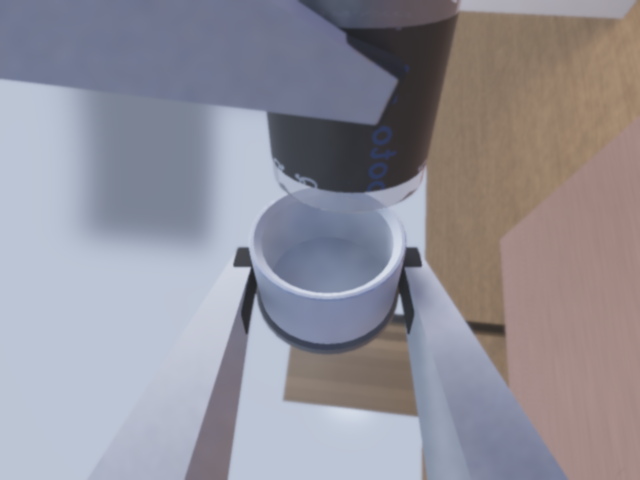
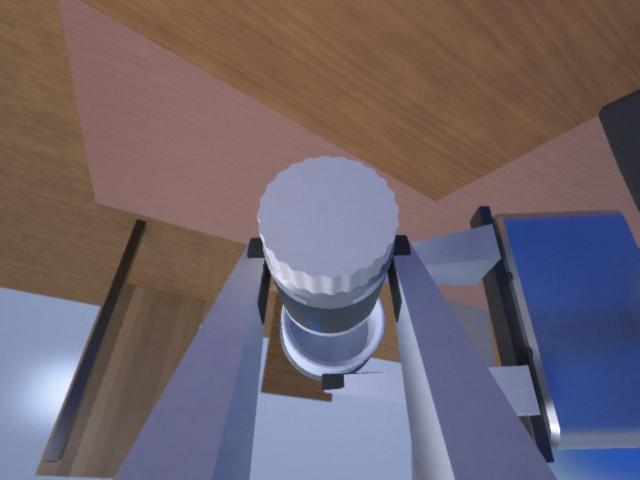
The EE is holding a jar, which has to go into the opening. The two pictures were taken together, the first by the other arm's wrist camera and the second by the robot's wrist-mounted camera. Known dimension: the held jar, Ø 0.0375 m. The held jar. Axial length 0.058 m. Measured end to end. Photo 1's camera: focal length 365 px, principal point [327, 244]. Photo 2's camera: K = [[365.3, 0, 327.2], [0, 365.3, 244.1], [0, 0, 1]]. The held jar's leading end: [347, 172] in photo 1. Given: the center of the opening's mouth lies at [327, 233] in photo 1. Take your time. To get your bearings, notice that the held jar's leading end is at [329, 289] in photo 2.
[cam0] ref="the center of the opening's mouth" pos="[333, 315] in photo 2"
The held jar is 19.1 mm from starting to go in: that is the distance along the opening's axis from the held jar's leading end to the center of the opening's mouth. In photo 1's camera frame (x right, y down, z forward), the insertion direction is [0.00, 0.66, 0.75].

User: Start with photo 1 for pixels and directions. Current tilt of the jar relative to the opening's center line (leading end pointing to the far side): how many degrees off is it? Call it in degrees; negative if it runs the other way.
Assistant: -5
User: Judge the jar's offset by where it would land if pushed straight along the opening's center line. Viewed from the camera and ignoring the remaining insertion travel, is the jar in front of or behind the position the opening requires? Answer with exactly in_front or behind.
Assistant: behind
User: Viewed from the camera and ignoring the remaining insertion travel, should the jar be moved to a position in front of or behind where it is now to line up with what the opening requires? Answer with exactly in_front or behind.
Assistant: in_front
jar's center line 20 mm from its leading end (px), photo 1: [351, 93]
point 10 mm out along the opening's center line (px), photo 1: [327, 208]
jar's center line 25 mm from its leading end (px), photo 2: [329, 264]
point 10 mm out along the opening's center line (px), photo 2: [336, 308]
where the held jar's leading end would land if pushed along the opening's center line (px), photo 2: [325, 303]
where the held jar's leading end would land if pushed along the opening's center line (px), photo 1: [345, 224]
